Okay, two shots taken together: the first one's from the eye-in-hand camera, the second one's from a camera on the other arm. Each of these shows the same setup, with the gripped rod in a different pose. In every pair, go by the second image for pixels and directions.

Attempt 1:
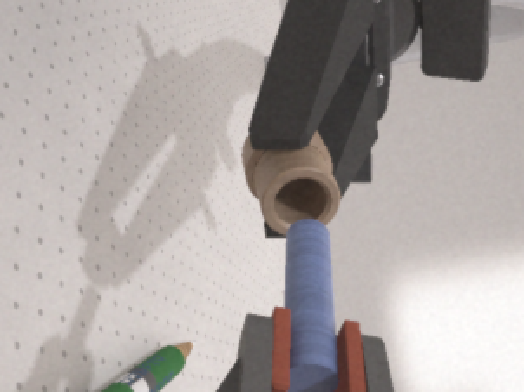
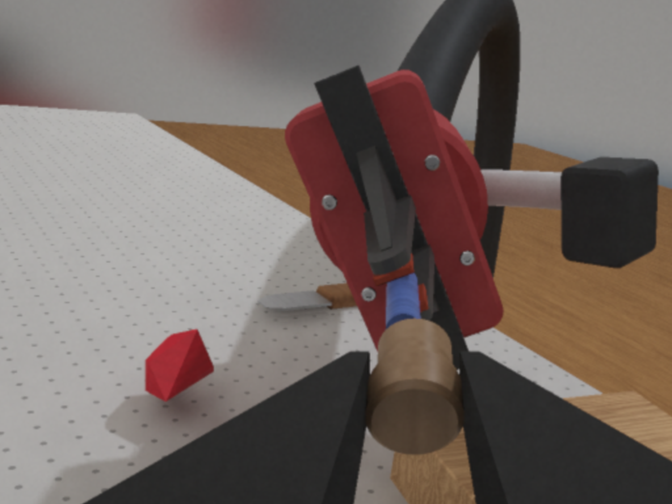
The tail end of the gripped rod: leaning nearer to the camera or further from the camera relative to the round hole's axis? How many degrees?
11° further
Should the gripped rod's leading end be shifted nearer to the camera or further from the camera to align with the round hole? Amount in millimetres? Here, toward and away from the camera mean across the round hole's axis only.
0.5 mm nearer
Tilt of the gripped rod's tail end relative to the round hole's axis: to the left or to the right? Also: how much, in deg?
1° left
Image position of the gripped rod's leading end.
(403, 330)
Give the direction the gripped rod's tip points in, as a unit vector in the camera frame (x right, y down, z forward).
[0.02, 0.37, -0.93]

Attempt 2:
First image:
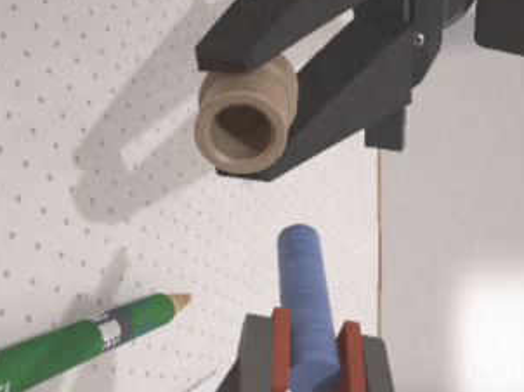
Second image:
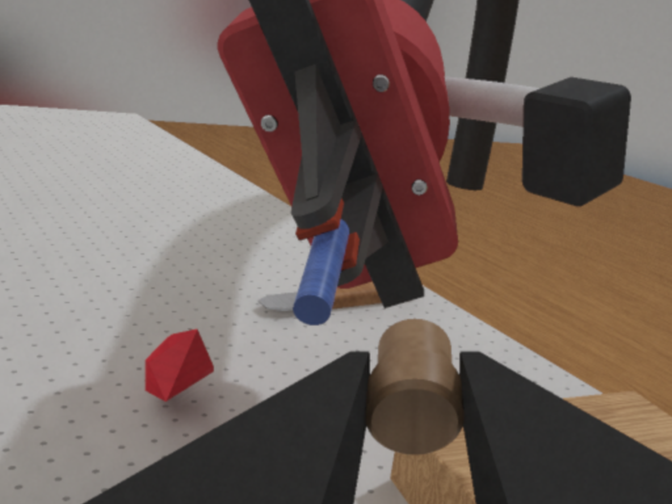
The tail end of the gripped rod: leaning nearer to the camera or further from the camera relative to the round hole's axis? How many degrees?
4° nearer
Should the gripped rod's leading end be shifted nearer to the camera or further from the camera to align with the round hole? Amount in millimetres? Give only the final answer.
5.4 mm further
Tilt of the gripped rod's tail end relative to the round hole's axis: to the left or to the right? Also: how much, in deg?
2° right
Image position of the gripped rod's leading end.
(311, 310)
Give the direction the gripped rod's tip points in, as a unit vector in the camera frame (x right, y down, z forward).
[-0.04, 0.60, -0.80]
